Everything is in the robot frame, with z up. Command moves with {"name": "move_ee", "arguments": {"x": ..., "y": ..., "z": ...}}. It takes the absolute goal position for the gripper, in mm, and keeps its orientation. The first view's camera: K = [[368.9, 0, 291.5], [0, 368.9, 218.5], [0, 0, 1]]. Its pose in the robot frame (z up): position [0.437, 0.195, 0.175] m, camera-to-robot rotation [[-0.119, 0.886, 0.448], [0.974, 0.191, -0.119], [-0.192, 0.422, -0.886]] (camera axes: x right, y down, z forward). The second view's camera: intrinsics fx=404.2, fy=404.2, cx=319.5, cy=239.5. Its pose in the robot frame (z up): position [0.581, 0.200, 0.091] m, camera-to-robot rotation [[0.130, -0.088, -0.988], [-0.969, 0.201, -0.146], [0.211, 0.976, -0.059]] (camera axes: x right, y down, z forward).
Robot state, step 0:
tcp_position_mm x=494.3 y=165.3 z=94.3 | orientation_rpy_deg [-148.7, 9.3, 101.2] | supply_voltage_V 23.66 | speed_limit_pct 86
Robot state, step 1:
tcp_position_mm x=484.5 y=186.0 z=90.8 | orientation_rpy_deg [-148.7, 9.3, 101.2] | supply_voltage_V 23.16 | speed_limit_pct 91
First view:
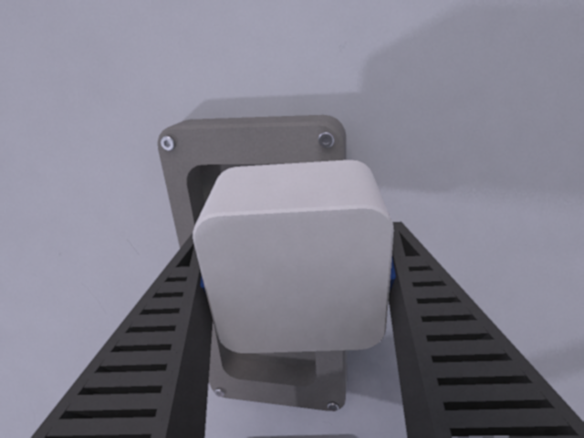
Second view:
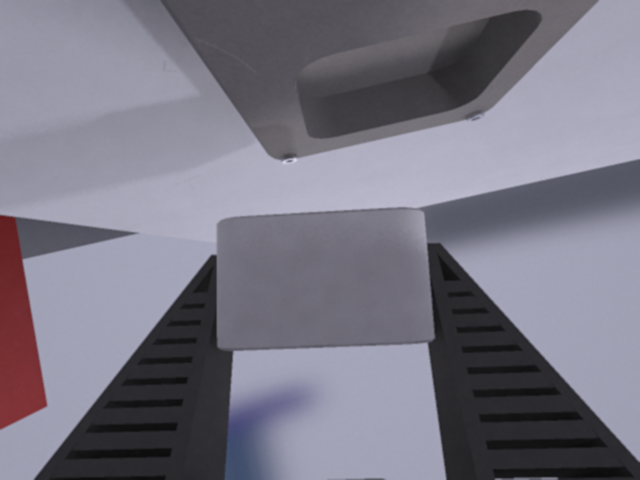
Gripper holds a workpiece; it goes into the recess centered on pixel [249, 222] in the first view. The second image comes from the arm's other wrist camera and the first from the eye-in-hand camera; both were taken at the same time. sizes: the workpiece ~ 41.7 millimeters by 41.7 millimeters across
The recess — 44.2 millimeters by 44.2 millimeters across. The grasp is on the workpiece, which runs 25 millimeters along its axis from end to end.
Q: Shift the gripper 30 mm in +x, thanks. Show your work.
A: Now at x=484.5 y=186.0 z=90.8
Move by x=30.0 y=0.0 z=0.0
x: 484.5 + 30.0 = 514.5
y: 186.0 + 0.0 = 186.0
z: 90.8 + 0.0 = 90.8
=> {"name": "move_ee", "arguments": {"x": 514.5, "y": 186.0, "z": 90.8}}
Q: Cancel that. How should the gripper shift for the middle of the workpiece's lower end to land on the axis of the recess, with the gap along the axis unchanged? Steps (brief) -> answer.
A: Now at x=484.5 y=186.0 z=90.8
Move by x=13.8 y=-21.0 z=0.0
x: 484.5 + 13.8 = 498.3
y: 186.0 - 21.0 = 165.0
z: 90.8 + 0.0 = 90.8
=> {"name": "move_ee", "arguments": {"x": 498.3, "y": 165.0, "z": 90.8}}
